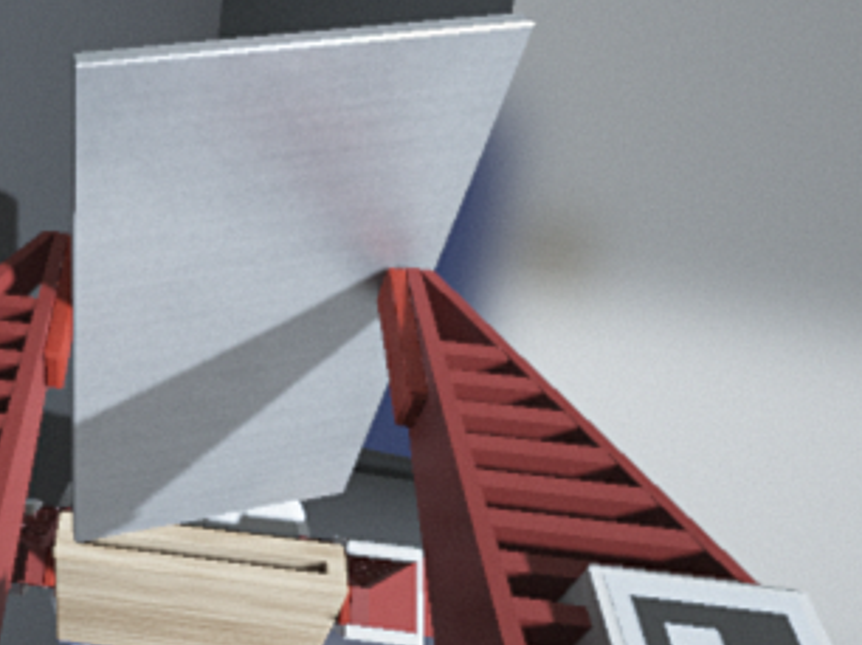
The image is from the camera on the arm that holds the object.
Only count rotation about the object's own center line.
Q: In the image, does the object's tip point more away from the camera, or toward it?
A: Away
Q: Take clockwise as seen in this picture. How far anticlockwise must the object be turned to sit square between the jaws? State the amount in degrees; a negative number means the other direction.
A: -18
